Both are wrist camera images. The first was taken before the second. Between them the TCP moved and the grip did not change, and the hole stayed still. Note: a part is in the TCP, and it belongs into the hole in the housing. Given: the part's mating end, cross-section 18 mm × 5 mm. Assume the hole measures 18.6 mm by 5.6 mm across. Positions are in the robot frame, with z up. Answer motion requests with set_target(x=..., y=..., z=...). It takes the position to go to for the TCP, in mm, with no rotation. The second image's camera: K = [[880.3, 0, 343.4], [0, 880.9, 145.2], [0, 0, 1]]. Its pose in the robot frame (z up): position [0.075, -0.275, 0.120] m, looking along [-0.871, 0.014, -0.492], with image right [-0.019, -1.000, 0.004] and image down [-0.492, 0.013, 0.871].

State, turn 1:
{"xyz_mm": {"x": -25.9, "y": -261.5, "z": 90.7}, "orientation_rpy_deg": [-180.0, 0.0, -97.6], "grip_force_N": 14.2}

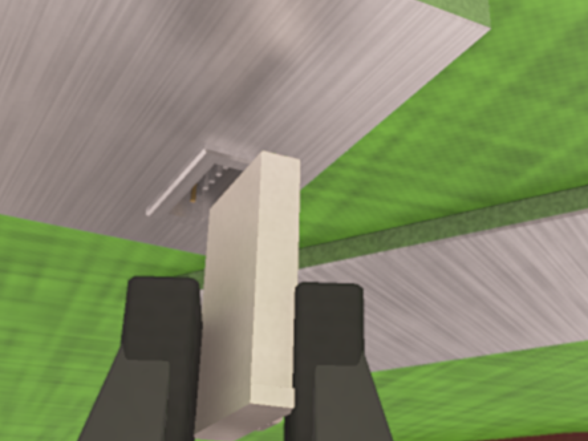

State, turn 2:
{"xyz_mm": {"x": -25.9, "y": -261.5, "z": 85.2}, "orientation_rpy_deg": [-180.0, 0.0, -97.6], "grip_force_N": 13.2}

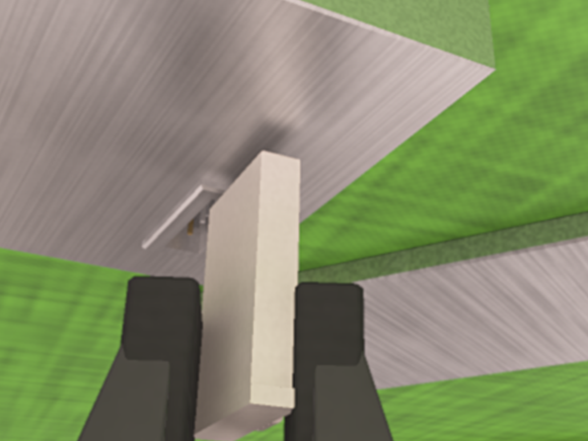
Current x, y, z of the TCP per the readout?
{"x": -25.9, "y": -261.5, "z": 85.2}
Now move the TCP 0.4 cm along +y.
set_target(x=-25.9, y=-257.5, z=85.2)
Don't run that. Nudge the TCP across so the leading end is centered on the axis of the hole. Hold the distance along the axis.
set_target(x=-41.2, y=-252.9, z=85.2)
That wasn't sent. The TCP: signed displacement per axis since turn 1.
{"x": 0.0, "y": 0.0, "z": -5.5}
